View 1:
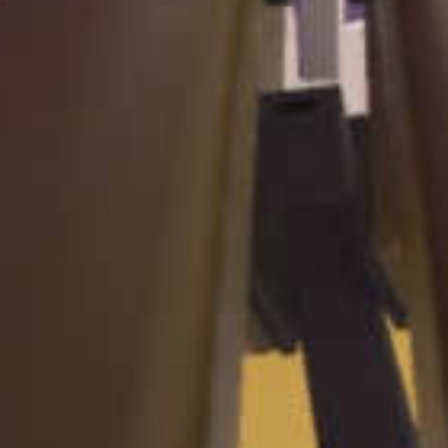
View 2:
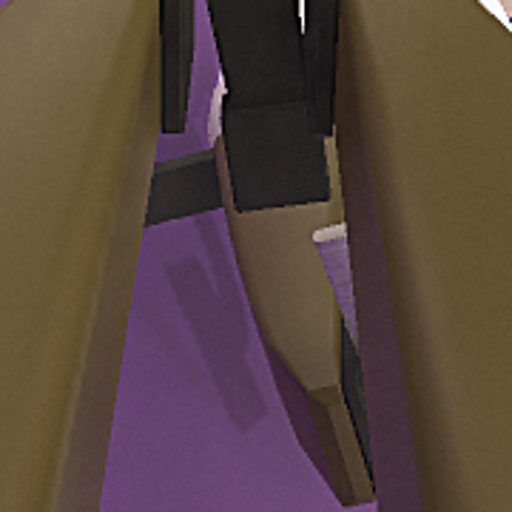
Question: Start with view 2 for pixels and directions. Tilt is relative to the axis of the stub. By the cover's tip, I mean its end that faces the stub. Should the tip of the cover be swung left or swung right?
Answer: It should be swung right.

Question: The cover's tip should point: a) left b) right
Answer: b

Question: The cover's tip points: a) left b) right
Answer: a

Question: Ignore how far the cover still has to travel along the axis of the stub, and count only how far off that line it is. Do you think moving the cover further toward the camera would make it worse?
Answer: Yes

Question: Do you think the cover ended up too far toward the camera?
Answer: Yes

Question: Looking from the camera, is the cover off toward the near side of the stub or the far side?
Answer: Near side

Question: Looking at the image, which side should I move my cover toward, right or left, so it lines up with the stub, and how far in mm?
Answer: Right, 3.9 mm

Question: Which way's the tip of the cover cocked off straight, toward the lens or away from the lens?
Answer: Toward
